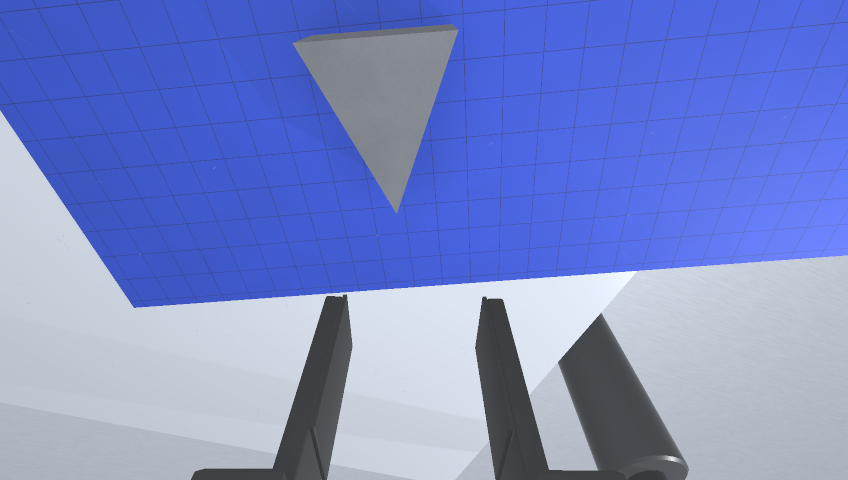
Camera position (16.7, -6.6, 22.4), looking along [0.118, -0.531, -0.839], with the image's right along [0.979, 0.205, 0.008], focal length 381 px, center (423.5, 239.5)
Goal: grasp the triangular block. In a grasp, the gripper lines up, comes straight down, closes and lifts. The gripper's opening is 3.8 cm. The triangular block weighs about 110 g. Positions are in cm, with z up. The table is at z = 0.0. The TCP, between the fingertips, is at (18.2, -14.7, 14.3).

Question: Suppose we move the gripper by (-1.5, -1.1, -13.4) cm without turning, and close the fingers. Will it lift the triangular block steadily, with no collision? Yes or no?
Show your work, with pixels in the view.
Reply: Open fingertips: (358, 169) and (421, 171)
Their height above the table: 0.9 cm
Way in: clear.
The fingers overlap it by 2.8 cm from their tips.
Width at the pads: 1.9 cm
Once gripped, the pads press on it about 20° from head-on.
Weight: about 110 g
Center of mass: (386, 97), 4.4 cm horizontally from the middle of where it's gripped
The pads can hold that.
Answer: Yes

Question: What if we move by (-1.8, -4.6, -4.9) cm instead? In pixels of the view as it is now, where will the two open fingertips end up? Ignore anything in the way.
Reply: (317, 309) and (399, 310)

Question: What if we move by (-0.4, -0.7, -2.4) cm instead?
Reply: (346, 283) and (452, 285)

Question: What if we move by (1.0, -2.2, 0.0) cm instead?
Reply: (374, 373) and (490, 374)

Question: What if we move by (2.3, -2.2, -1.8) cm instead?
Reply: (413, 336) and (514, 337)

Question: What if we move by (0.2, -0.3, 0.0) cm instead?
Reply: (355, 328) and (482, 330)

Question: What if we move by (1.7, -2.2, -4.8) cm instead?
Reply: (400, 283) and (487, 284)

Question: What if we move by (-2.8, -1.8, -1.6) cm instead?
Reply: (271, 312) and (381, 314)
